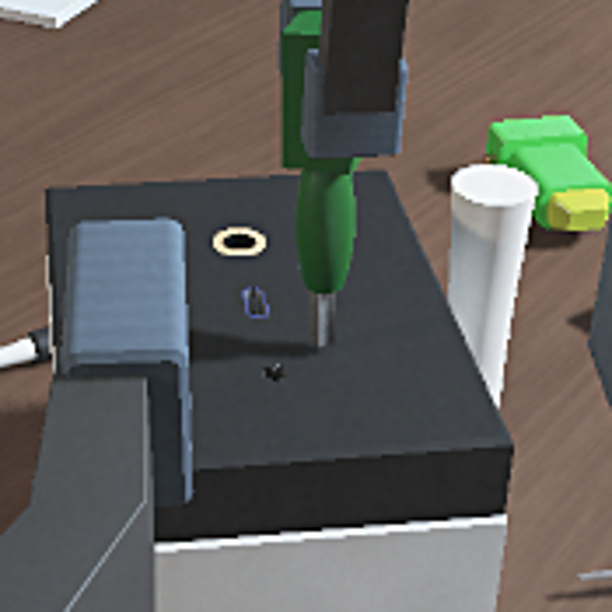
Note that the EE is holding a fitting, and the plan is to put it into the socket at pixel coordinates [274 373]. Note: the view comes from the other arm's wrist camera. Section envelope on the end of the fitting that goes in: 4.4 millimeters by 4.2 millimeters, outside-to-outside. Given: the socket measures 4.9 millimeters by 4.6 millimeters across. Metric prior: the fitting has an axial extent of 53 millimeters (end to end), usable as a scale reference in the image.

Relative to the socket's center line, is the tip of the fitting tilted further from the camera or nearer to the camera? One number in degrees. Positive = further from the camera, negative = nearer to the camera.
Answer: -5
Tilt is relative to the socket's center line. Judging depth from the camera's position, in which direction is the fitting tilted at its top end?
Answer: Away from the camera's position
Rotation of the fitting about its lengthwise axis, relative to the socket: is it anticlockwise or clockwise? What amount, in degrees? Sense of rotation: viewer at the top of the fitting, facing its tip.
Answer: Unclear from this view: probably between 46 degrees clockwise and 4 degrees anticlockwise. I'd look again from closer, or from another side.
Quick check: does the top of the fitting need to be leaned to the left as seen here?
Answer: No.
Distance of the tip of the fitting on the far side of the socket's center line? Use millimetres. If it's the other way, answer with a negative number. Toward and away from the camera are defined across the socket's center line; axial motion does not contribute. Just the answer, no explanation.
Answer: 6.9
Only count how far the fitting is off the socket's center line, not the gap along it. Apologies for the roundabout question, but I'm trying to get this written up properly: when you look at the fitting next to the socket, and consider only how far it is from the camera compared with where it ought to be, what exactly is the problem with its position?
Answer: It's too far from the camera
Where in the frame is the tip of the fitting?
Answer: (323, 341)
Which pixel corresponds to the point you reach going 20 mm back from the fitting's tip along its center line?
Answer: (325, 230)
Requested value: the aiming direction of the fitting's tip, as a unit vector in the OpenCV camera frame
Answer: [0.02, 0.88, 0.47]
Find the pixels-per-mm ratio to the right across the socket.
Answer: 6.3
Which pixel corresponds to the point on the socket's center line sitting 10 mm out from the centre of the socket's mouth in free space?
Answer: (275, 321)
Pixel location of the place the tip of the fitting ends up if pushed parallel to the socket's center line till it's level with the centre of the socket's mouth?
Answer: (323, 350)
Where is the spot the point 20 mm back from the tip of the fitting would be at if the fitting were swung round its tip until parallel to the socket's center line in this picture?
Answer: (329, 235)
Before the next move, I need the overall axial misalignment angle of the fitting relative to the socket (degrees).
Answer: 5
